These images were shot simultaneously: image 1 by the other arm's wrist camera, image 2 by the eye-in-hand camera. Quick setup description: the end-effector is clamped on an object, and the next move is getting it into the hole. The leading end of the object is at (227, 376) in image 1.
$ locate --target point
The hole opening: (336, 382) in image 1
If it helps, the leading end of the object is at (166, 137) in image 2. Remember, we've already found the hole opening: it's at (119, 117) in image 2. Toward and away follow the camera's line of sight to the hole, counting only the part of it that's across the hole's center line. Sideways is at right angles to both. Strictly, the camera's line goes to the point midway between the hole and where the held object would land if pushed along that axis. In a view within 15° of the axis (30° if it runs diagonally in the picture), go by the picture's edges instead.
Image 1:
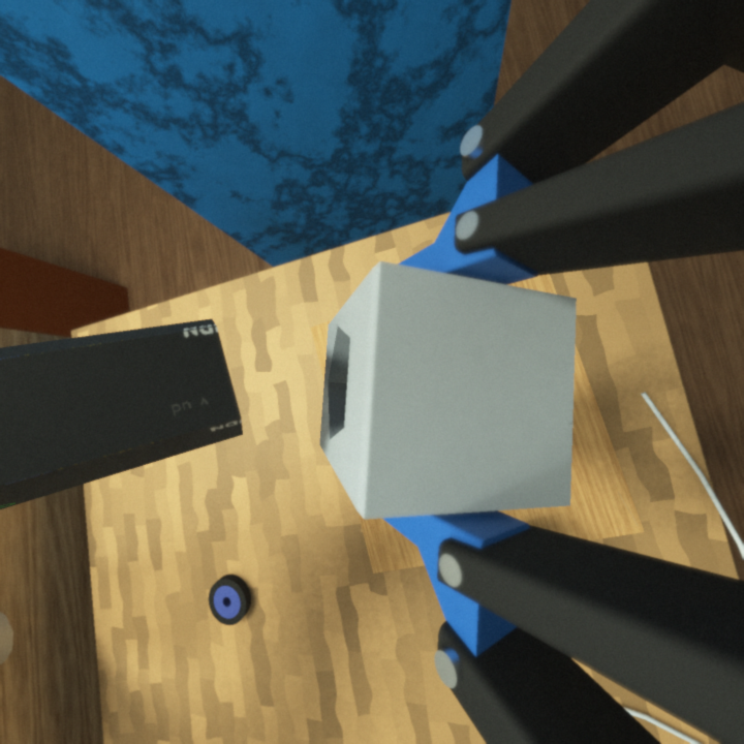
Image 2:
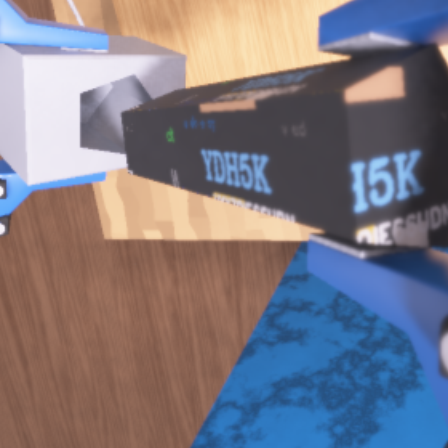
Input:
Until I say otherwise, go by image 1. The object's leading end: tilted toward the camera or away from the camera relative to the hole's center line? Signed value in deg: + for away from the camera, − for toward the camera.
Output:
11
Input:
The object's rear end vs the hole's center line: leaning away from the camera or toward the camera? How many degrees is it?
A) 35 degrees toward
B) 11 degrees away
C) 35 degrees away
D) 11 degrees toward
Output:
D
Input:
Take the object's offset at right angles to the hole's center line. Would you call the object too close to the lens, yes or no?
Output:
No
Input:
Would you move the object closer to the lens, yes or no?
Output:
Yes
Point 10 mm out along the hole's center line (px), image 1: (298, 379)
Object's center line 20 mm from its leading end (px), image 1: (132, 397)
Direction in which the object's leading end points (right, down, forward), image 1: [0.86, -0.23, 0.45]
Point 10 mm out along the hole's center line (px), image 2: (132, 124)
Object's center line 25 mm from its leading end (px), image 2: (193, 139)
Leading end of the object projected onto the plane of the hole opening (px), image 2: (129, 115)
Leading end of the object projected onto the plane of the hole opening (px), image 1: (334, 383)
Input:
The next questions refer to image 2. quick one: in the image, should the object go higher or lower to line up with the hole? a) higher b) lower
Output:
b
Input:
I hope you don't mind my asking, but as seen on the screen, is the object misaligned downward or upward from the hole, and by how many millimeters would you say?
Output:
Upward, 2.3 mm
